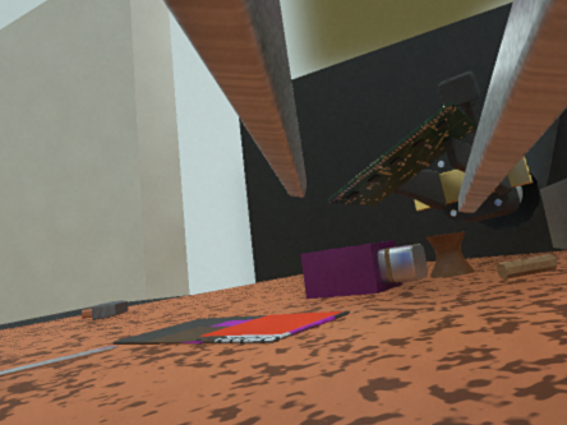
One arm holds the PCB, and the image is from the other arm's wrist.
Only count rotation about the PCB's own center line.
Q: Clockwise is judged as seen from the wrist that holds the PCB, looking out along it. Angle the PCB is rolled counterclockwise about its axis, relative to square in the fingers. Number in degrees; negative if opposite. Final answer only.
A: -21

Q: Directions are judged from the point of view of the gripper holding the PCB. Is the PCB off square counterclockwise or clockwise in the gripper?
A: Clockwise

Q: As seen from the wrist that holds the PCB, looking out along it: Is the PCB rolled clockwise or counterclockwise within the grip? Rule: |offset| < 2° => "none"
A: Clockwise

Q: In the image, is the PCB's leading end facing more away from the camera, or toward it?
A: Toward

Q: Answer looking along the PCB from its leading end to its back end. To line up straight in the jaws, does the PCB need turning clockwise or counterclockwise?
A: Clockwise
